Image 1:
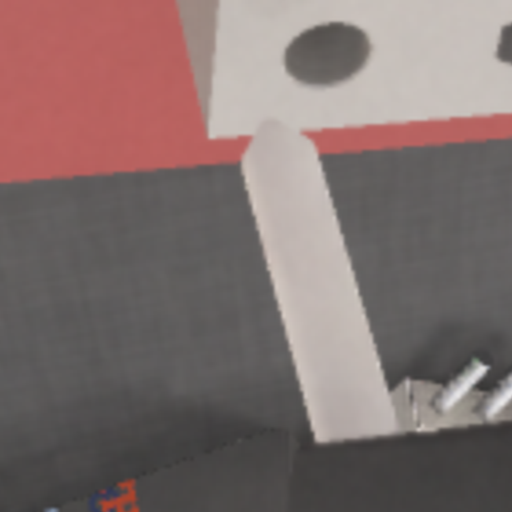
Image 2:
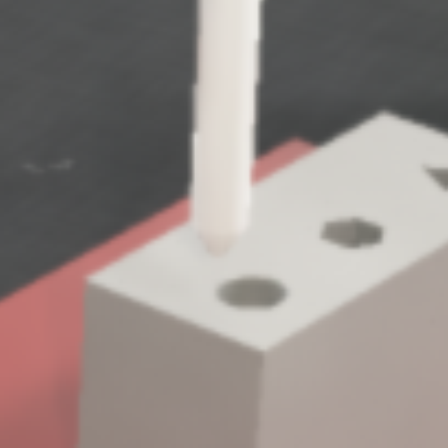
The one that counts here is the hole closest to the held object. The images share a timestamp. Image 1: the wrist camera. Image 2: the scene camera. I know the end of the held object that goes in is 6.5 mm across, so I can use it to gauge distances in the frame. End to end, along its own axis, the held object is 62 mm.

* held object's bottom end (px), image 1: (269, 125)
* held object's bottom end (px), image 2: (217, 253)

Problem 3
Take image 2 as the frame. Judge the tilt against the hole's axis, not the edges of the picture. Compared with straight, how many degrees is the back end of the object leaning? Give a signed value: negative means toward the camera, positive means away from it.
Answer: +2°

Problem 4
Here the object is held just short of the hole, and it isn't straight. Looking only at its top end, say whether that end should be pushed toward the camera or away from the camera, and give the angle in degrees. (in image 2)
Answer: Toward the camera, 2°

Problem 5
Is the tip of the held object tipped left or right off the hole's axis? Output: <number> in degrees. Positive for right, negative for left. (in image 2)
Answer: 1

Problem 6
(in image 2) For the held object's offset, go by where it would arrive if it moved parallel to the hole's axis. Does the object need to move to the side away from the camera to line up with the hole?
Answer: Yes

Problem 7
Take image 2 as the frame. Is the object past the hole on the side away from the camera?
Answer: No
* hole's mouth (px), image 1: (327, 56)
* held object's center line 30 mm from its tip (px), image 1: (348, 404)
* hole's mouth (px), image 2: (251, 291)
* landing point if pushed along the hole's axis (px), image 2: (214, 312)
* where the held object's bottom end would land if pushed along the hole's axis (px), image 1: (253, 61)
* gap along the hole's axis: 7.4 mm
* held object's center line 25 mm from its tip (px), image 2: (228, 45)
